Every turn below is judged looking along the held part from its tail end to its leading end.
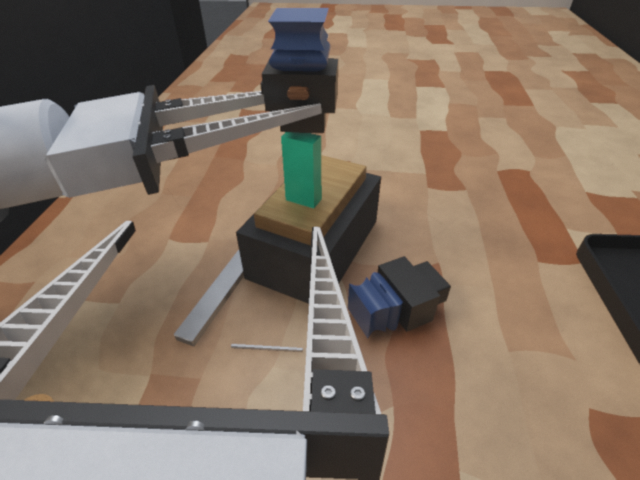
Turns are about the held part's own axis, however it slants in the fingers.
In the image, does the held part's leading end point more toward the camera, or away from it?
away
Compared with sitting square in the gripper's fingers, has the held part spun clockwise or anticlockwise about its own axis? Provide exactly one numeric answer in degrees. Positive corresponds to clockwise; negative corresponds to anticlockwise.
22
